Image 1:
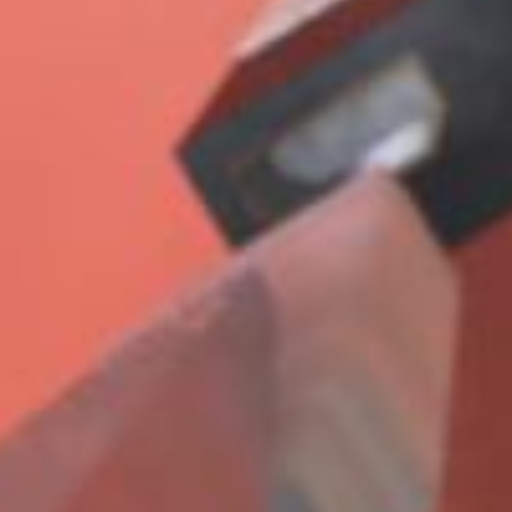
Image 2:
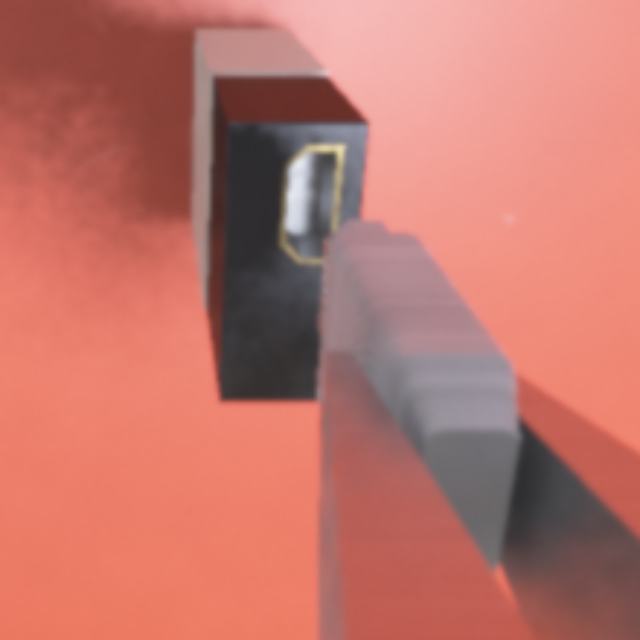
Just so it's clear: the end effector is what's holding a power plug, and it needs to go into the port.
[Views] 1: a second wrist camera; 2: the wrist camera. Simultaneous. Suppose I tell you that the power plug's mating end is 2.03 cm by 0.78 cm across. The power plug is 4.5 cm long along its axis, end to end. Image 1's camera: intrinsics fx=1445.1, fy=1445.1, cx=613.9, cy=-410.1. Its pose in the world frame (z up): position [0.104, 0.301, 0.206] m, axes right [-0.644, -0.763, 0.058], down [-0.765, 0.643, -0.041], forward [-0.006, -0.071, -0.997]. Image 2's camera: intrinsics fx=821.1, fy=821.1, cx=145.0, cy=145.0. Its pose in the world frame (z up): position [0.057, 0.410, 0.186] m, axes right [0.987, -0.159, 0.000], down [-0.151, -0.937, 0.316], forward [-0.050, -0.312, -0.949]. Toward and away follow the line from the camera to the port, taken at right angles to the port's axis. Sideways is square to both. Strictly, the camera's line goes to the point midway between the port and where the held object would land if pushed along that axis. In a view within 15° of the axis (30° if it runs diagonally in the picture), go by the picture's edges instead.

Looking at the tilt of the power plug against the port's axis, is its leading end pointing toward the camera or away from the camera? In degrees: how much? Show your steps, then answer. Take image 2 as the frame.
Leading end at [348, 283]
30 mm back along its center line: [411, 413]
If it were straight, that would be at [412, 412]
The difference has a component of 0.4 px away from the camera
At about 7.62 px/mm, that's 0.4 / 7.62 = 0.1 mm
Its back end leans asin(0.1 / 30) = 0° that way
Final answer: 0 degrees
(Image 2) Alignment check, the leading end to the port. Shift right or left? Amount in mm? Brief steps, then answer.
Leading end at [348, 283], port at [310, 206]
Gap along the axis ≈ 28.4 mm
Pushed straight in, it lands at [310, 206]
Its miss has a component of 0.4 px left
Scale that way ≈ 5.7 px/mm
Offset = 0.4 / 5.7 = 0.1 mm
Final answer: right, 0.1 mm
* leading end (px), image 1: [302, 265]
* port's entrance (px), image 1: [344, 150]
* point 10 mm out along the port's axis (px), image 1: [331, 185]
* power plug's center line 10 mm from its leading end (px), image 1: [282, 320]
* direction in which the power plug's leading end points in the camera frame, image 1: [-0.06, 0.04, 1.00]
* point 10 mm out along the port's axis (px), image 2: [322, 229]
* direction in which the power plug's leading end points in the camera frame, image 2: [0.00, -0.32, 0.95]
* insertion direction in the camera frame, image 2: [0.00, -0.32, 0.95]
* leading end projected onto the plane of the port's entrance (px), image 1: [345, 149]
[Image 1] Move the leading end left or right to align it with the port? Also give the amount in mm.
left, 0.1 mm
